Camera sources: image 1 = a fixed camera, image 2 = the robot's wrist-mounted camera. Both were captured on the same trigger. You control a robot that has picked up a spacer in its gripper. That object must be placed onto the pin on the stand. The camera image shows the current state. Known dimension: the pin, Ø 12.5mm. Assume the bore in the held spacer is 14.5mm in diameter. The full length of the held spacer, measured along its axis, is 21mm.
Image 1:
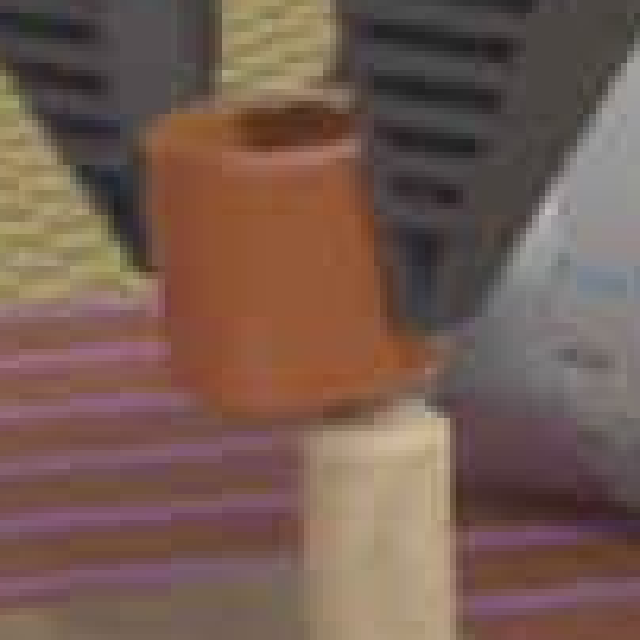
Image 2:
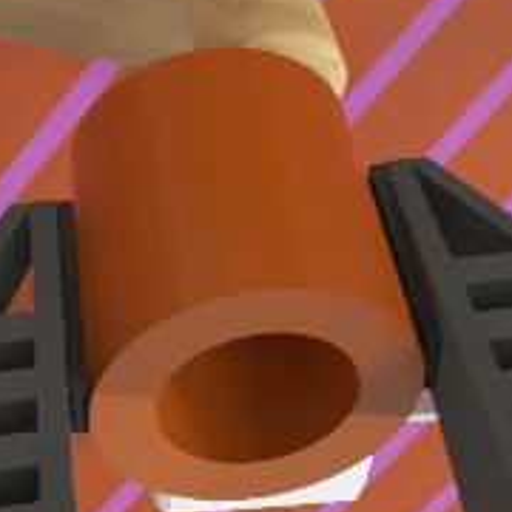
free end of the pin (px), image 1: [374, 413]
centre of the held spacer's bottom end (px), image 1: [304, 363]
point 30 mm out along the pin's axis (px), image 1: [366, 65]
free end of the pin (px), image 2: [282, 100]
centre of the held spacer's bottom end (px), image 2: [209, 148]
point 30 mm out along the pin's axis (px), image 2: [399, 460]
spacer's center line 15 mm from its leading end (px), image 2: [243, 320]
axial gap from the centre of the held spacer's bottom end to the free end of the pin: 3.1 mm
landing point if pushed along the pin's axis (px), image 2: [202, 119]
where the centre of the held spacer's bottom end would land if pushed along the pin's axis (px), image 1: [305, 398]

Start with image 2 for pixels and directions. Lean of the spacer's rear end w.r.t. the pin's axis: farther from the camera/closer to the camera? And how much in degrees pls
1.4° farther

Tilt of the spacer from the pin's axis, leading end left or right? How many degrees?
2.6° right

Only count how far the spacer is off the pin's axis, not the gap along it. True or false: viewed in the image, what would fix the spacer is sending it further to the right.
True
